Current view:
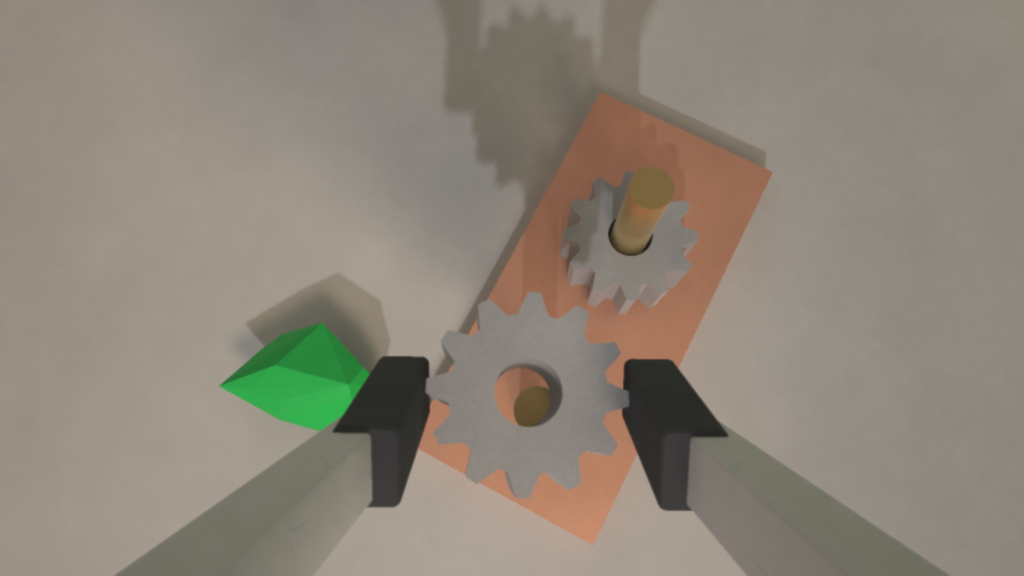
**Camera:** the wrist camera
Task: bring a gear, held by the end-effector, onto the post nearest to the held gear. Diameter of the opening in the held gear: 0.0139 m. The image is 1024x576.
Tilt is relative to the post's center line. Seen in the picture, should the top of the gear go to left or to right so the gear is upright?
left
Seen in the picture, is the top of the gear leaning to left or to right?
right
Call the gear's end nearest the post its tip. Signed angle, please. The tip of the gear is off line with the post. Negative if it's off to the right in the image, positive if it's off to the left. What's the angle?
5°
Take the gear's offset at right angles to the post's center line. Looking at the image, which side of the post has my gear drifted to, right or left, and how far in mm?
Left, 3.9 mm
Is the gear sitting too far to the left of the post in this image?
Yes
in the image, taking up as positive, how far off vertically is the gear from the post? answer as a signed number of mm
+2.6 mm
